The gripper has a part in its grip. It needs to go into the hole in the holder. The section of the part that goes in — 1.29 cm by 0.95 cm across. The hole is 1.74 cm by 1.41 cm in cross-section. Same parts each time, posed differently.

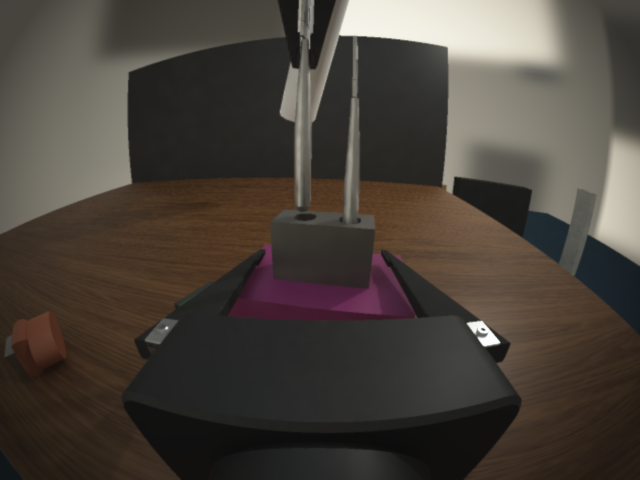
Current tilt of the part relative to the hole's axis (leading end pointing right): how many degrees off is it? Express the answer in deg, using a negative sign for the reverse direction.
0
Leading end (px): (302, 210)
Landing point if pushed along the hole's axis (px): (302, 216)
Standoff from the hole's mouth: 4 mm

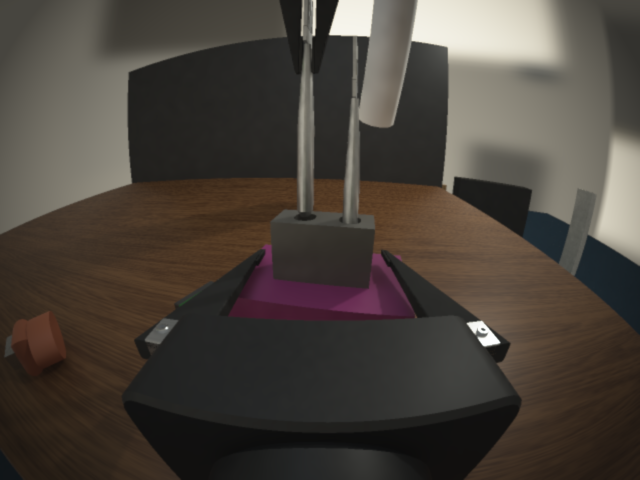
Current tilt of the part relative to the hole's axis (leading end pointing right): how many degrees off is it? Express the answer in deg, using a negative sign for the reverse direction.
0
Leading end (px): (305, 215)
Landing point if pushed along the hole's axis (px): (305, 216)
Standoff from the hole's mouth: 1 mm

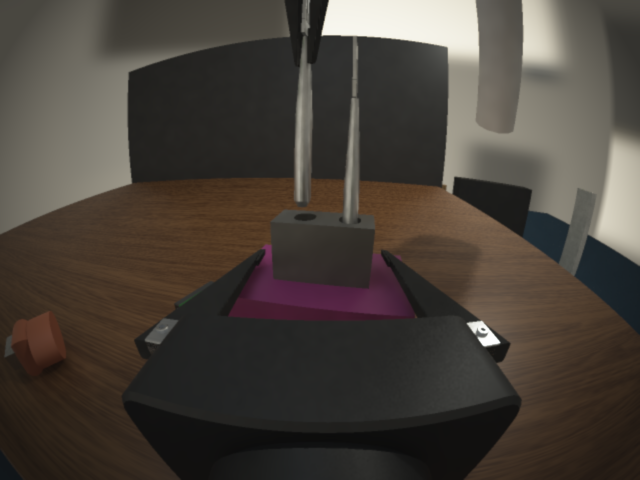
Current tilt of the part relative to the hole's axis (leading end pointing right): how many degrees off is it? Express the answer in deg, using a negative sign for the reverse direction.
-1
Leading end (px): (302, 206)
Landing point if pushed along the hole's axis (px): (302, 217)
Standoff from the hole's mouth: 8 mm

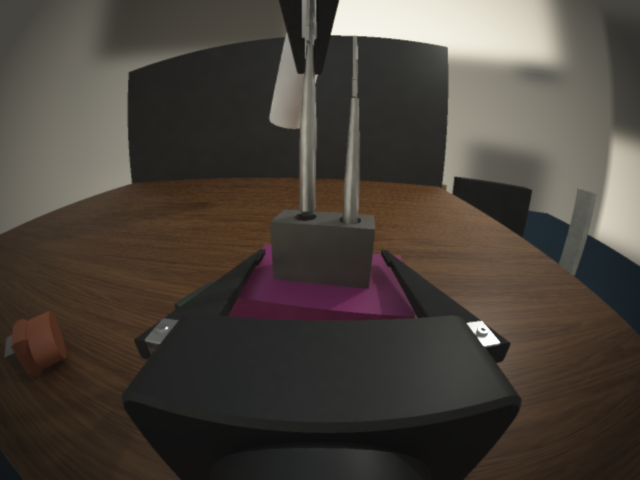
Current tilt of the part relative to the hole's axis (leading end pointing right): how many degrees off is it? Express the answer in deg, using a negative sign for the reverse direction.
0
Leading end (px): (307, 214)
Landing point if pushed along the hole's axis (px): (307, 216)
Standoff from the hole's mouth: 1 mm

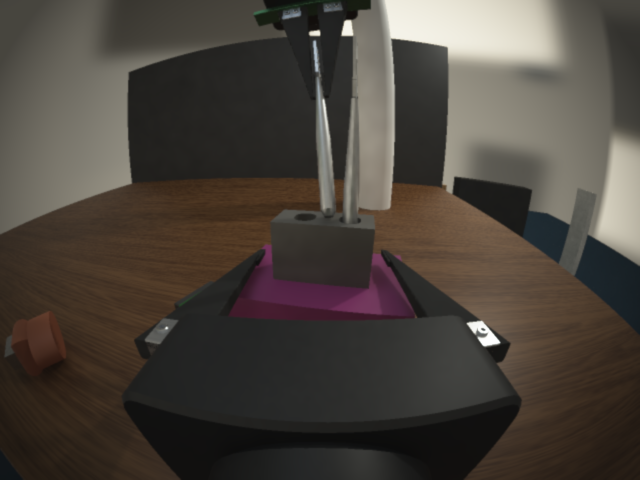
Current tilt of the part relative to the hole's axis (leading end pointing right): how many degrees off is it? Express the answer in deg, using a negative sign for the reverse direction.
4
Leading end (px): (328, 216)
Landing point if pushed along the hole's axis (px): (328, 219)
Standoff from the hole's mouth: 2 mm

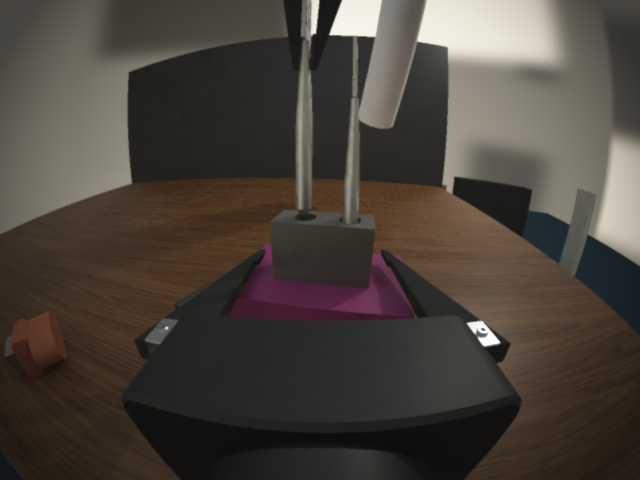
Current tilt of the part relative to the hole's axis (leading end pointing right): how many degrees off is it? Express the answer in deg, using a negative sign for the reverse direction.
0
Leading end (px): (303, 213)
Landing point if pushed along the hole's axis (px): (303, 217)
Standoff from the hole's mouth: 3 mm

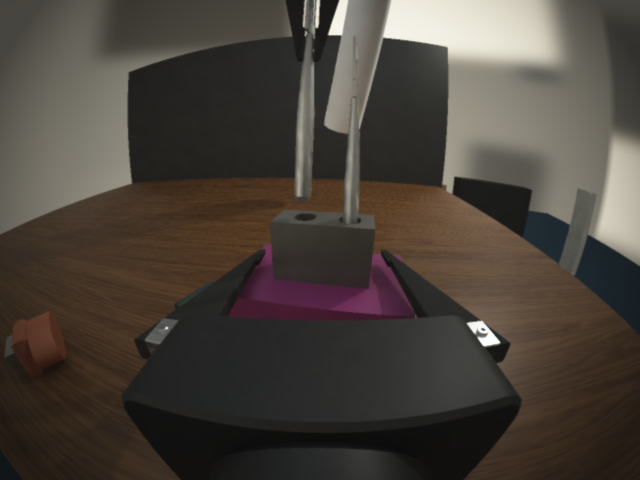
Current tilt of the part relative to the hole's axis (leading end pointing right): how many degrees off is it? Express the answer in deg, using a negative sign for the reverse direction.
-2
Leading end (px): (302, 201)
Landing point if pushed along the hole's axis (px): (302, 217)
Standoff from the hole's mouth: 11 mm

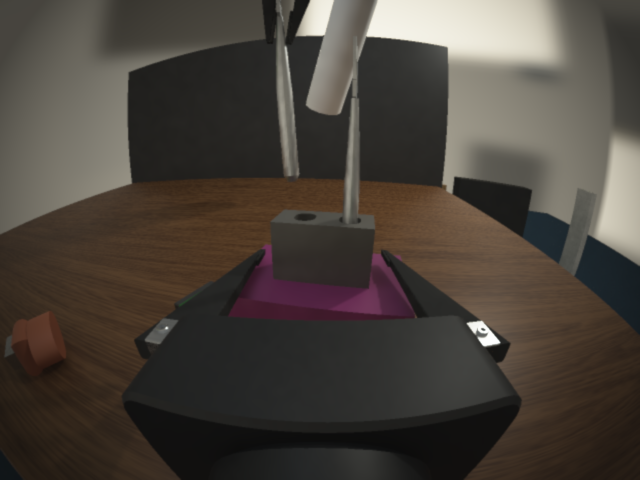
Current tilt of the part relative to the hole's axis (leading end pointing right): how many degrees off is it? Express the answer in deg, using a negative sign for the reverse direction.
5
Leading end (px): (292, 180)
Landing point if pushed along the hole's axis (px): (292, 216)
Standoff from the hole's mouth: 23 mm
